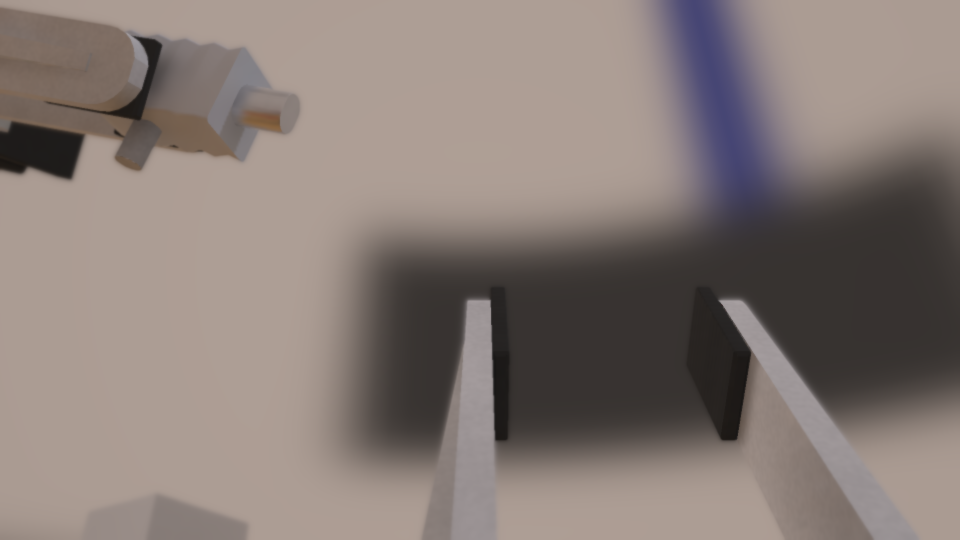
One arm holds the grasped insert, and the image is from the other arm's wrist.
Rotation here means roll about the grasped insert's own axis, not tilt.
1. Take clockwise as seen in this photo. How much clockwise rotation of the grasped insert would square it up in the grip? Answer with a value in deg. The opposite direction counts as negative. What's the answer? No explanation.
-16
